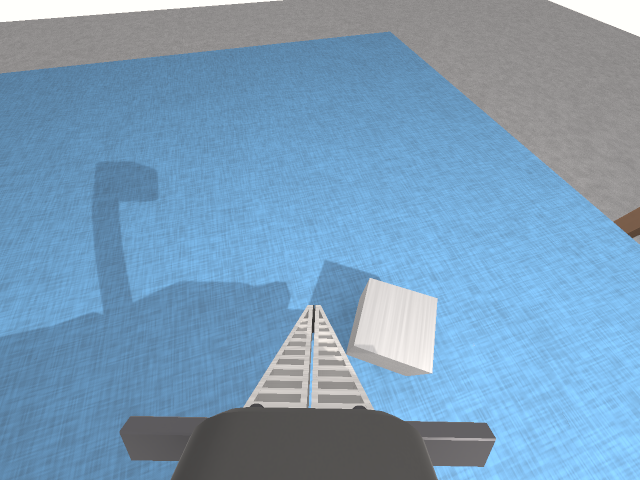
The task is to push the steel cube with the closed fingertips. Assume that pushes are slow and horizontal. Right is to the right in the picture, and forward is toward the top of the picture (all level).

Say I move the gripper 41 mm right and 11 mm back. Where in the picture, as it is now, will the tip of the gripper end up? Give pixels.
(377, 328)

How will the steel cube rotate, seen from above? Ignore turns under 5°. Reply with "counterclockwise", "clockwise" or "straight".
counterclockwise
